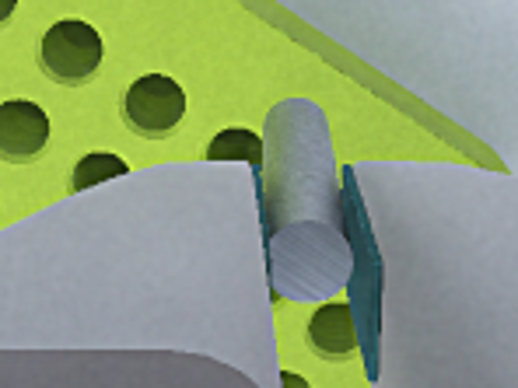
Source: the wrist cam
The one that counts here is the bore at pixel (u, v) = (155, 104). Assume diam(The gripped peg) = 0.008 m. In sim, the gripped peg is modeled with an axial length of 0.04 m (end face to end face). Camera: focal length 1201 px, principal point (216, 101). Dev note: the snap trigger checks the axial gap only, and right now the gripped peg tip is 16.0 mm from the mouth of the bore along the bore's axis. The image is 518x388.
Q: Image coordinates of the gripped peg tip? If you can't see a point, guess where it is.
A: (295, 129)
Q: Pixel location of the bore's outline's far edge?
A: (156, 133)
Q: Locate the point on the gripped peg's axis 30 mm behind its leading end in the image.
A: (304, 221)
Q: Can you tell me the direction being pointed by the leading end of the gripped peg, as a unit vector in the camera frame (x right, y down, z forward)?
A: [0.04, -0.28, 0.96]
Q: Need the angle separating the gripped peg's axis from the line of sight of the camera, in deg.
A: 18°
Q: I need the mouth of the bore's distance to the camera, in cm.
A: 16.1 cm
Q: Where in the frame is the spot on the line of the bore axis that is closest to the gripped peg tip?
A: (148, 141)
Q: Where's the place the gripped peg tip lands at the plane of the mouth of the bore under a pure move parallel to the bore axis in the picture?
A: (288, 93)
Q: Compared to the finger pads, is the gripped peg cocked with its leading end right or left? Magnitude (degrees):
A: Right, 2°
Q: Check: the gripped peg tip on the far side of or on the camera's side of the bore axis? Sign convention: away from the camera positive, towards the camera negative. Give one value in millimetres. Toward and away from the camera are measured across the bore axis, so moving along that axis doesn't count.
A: -1.4
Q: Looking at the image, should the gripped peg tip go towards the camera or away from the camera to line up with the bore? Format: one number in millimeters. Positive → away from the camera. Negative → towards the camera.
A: 1.4
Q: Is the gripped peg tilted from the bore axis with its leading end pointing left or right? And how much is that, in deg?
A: Right, 2°
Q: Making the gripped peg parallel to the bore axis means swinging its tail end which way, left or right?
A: Right
